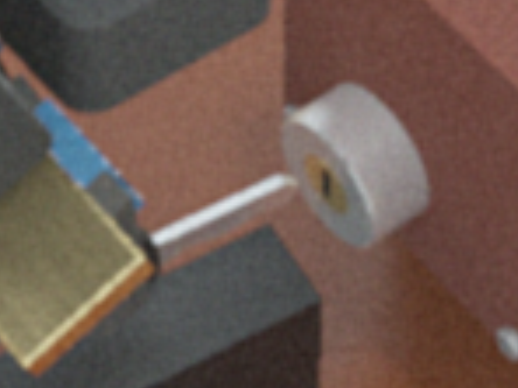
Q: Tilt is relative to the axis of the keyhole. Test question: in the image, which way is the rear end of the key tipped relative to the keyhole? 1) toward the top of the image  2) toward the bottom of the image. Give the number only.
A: 1
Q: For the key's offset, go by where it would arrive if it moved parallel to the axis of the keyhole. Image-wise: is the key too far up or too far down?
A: Too far up
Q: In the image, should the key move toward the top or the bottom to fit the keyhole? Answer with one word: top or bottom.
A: bottom
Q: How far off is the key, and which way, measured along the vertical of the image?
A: 3 mm toward the top
